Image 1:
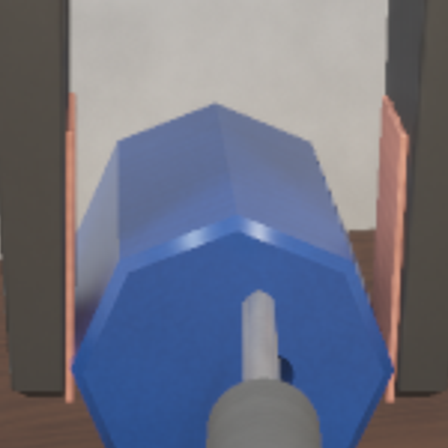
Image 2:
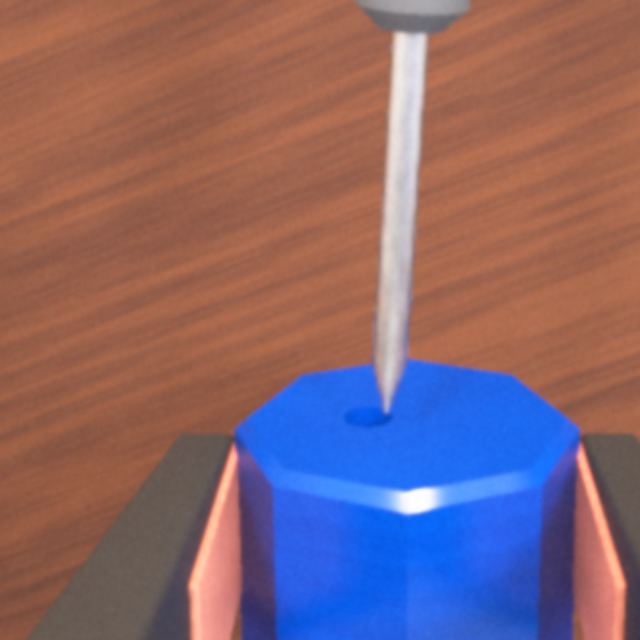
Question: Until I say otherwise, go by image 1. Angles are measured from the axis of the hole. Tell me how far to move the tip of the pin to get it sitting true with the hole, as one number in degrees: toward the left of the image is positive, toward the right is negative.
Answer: 3.0°

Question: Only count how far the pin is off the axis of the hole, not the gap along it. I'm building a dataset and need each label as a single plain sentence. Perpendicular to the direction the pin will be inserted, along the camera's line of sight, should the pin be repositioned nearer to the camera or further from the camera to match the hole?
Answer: It should be repositioned further from the camera.

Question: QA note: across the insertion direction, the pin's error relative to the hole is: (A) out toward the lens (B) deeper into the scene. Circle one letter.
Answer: A

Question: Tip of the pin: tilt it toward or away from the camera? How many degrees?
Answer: Toward, 3.1°

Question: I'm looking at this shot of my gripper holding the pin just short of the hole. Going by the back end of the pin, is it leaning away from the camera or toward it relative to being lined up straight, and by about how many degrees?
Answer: Toward the camera, 3.1°
